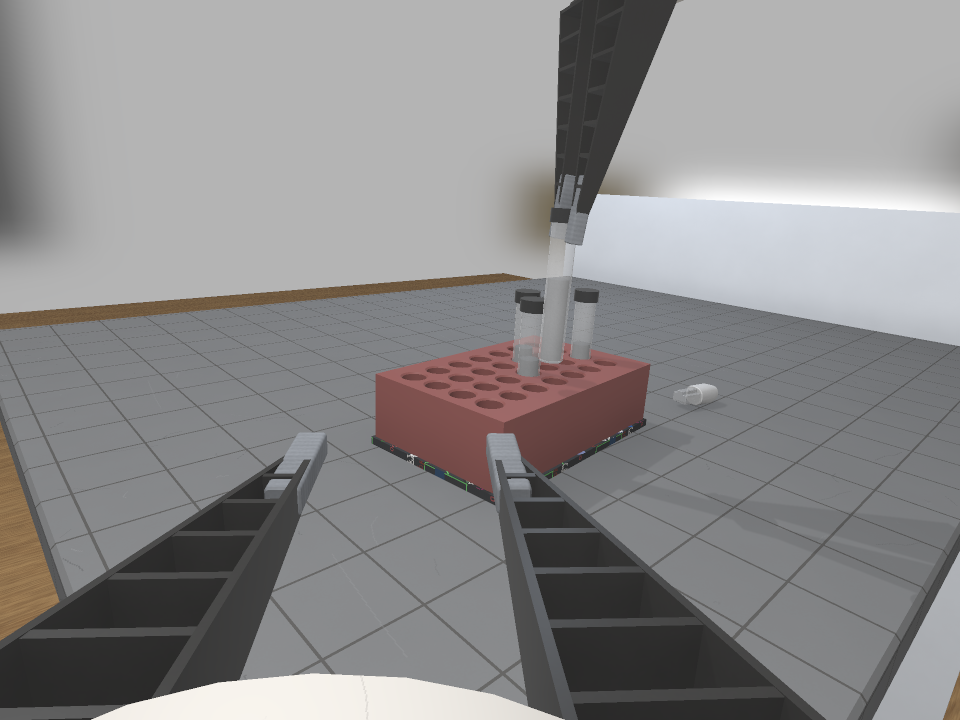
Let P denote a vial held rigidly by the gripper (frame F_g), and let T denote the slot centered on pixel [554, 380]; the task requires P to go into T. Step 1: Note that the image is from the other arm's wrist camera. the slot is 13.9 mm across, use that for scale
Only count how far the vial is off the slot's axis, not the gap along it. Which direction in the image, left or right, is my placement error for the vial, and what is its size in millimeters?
Left, 3 mm

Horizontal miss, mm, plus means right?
-3 mm

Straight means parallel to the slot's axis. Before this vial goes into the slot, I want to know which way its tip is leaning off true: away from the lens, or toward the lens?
Toward the lens

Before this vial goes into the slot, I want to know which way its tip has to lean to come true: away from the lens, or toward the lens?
Away from the lens

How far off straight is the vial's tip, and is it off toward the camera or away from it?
2°, toward the camera

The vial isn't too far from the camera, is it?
No, it isn't.

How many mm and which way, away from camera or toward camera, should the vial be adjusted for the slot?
16 mm away from the camera.
